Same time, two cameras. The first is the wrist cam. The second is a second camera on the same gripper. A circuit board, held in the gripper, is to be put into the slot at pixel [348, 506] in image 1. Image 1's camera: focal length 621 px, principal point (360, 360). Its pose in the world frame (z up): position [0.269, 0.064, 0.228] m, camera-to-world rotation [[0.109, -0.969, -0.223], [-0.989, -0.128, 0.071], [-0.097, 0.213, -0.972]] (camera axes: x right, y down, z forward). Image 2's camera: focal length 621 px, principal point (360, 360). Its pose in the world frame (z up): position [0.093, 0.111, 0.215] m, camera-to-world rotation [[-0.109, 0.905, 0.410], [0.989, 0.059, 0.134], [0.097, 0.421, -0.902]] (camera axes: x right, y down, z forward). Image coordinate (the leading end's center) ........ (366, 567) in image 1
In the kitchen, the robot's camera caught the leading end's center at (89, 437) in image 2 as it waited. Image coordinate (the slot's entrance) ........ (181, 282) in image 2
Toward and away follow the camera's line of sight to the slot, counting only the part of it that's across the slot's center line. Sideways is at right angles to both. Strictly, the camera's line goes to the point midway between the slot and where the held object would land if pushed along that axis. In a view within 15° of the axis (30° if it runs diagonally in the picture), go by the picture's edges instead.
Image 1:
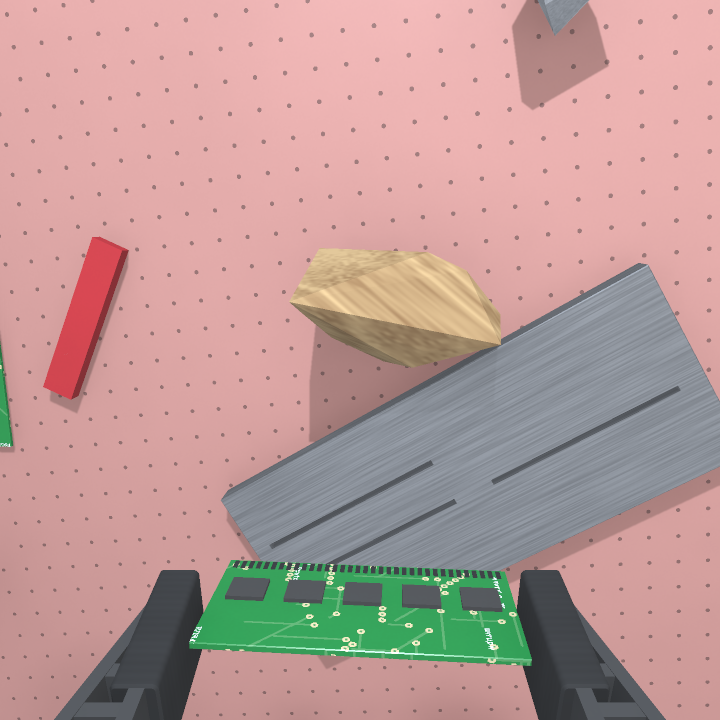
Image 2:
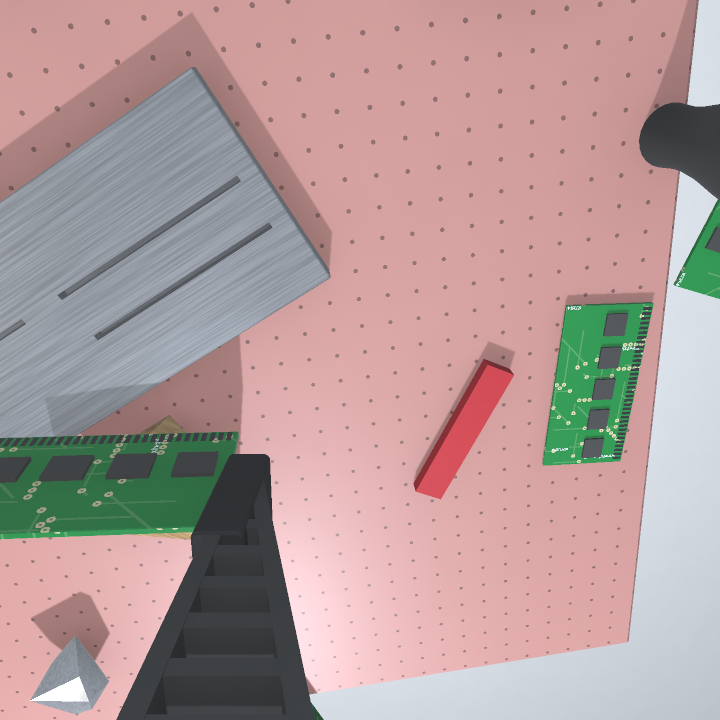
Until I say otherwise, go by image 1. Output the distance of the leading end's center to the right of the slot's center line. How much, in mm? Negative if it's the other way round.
+9.3
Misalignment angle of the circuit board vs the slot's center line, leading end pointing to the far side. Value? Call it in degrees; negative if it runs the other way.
+1
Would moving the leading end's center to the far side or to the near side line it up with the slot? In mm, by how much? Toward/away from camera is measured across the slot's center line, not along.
far side, 18.5 mm
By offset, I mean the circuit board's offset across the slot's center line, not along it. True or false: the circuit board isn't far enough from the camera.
True
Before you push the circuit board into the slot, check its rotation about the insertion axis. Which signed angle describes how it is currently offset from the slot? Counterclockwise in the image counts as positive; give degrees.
-32°
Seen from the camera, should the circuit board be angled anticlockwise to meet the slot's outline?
Yes
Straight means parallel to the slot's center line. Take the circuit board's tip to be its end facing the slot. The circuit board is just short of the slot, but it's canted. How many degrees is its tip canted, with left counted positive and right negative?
+2°
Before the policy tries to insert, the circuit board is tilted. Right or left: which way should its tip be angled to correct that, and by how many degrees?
Right, 2 degrees
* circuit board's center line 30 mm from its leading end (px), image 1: (358, 640)
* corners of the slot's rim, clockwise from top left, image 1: (271, 543), (428, 461), (431, 466), (274, 548)
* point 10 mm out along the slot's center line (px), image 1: (345, 518)
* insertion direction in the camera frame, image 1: [0.10, -0.21, 0.97]
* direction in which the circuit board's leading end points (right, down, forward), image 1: [0.06, -0.20, 0.98]
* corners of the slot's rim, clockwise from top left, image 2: (95, 334), (266, 223), (270, 229), (100, 338)
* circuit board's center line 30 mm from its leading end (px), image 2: (40, 520)
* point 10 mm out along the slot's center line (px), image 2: (176, 292)
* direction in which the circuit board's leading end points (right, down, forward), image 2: [-0.06, -0.44, 0.90]
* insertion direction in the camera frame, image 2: [-0.10, -0.42, 0.90]
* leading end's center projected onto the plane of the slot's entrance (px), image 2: (149, 329)
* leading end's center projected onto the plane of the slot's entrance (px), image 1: (382, 466)
